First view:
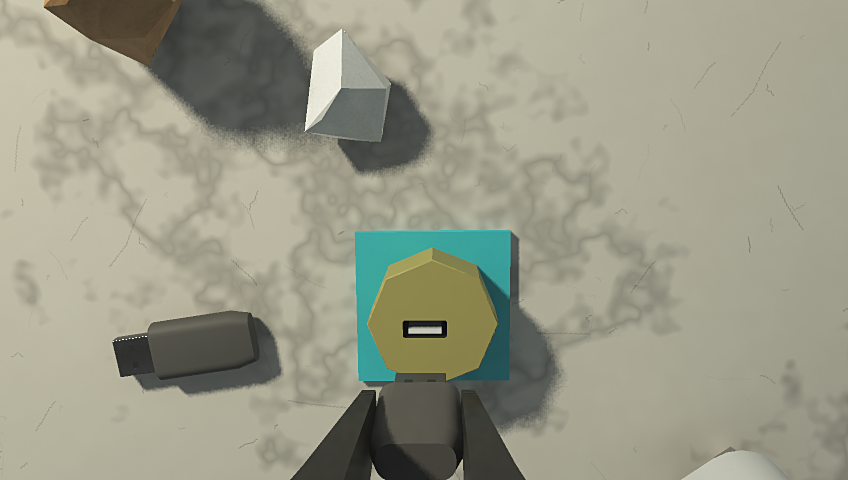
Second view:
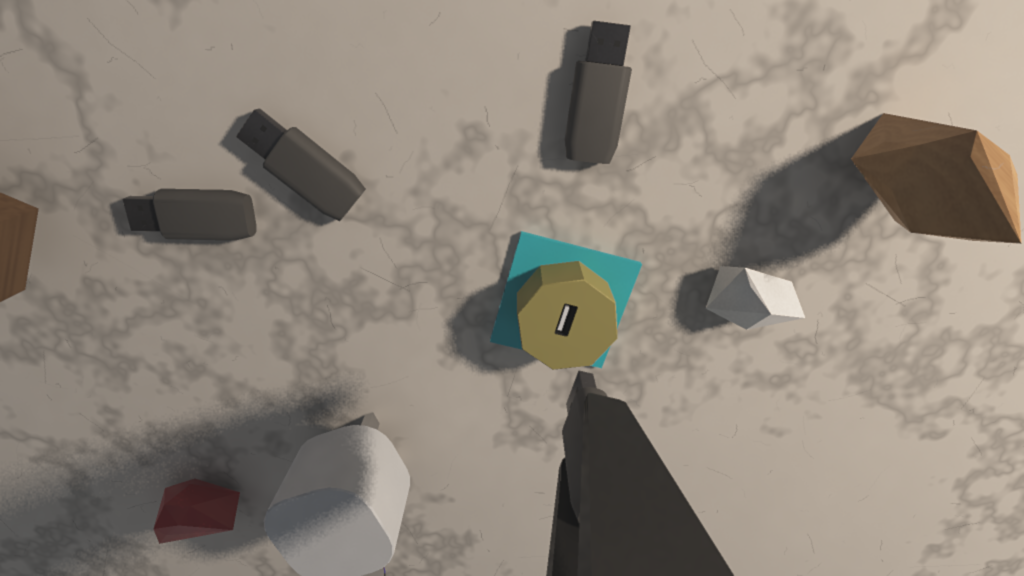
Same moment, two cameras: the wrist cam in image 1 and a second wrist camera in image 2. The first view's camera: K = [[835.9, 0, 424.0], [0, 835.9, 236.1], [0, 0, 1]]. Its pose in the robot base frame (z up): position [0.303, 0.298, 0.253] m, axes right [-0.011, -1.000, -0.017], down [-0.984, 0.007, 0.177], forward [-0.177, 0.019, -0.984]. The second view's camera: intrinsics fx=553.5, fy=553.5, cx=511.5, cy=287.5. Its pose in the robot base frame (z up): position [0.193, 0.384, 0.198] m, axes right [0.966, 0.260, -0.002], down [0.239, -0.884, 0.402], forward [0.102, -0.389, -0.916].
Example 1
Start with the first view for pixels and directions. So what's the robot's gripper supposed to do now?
It's lined up and straight, so push it straight in.

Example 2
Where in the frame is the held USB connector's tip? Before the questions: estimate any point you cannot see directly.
(420, 381)

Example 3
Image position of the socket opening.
(424, 329)

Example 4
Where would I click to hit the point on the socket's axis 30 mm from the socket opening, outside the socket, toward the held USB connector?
(422, 363)

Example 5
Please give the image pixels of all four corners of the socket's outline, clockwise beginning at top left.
(402, 320), (446, 320), (446, 337), (402, 337)

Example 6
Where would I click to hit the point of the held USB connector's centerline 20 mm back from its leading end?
(418, 414)

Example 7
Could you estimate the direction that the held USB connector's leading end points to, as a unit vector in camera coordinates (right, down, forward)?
[0.02, -0.18, 0.98]

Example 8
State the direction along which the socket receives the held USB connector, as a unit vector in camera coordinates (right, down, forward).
[0.02, -0.18, 0.98]

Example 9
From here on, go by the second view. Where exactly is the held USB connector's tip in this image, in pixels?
(579, 388)

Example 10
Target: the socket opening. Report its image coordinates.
(566, 320)

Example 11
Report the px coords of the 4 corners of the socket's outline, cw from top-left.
(564, 303), (578, 306), (567, 337), (553, 333)

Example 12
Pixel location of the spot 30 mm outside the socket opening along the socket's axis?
(574, 364)

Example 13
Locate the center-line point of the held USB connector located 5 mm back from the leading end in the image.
(581, 399)

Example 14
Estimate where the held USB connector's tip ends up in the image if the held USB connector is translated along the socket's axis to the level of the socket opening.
(566, 319)

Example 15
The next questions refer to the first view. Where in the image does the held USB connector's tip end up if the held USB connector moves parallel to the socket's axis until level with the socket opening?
(424, 329)
